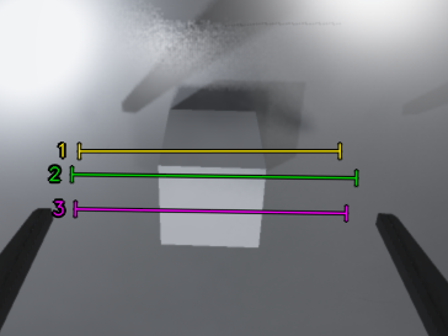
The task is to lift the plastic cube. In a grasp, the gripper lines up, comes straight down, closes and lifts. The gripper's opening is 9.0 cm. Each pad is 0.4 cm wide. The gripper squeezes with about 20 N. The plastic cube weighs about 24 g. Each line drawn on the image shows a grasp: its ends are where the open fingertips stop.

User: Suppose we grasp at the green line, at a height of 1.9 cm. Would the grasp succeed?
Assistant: Yes.
